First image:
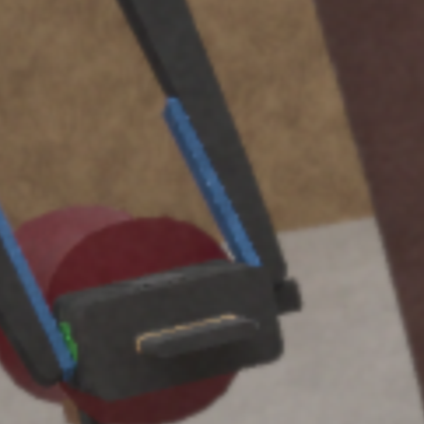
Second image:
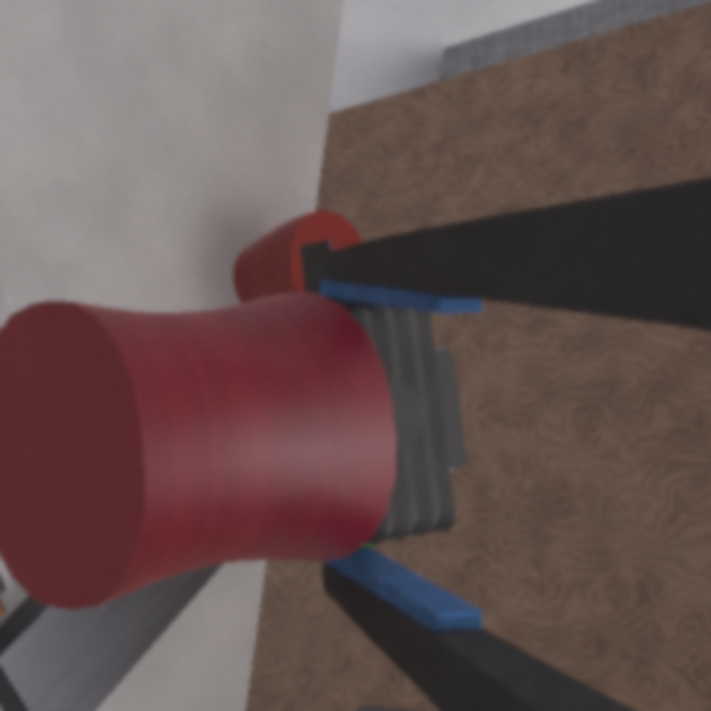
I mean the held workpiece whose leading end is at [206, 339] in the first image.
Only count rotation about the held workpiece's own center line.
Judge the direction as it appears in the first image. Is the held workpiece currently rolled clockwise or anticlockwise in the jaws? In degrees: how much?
Clockwise, 9.4°
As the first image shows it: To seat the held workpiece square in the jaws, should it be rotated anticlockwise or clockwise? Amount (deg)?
Anticlockwise, 9.4°
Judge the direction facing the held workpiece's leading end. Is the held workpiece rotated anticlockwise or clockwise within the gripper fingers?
Clockwise
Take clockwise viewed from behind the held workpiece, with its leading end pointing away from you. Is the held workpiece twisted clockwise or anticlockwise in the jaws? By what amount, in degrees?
Anticlockwise, 9.4°
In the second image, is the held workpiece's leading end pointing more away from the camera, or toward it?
Away
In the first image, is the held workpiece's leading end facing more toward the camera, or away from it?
Toward
